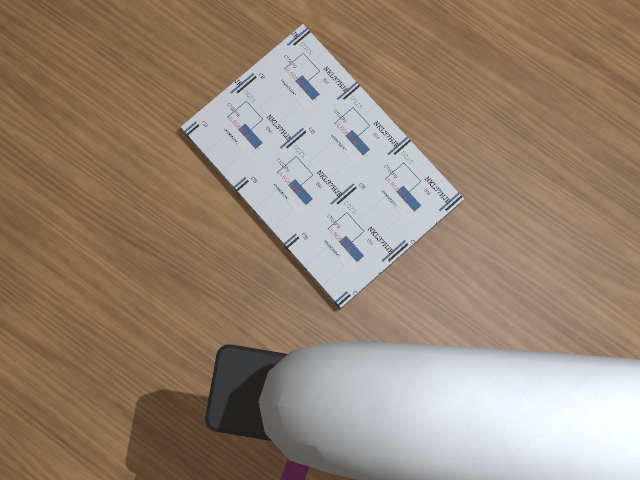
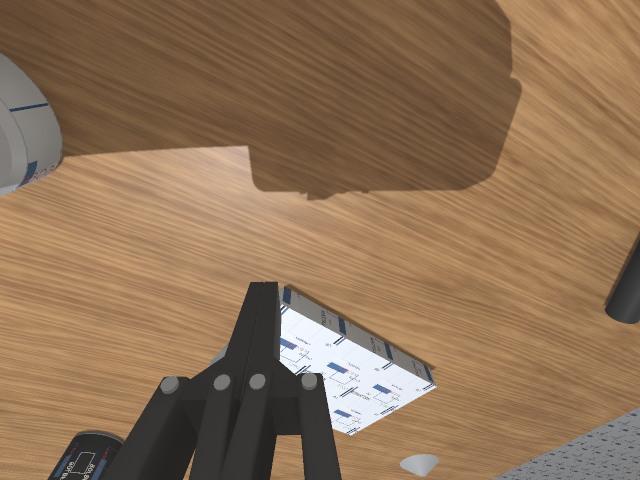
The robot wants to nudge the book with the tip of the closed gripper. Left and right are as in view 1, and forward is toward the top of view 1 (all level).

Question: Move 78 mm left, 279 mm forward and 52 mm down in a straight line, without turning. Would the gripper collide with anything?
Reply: No.
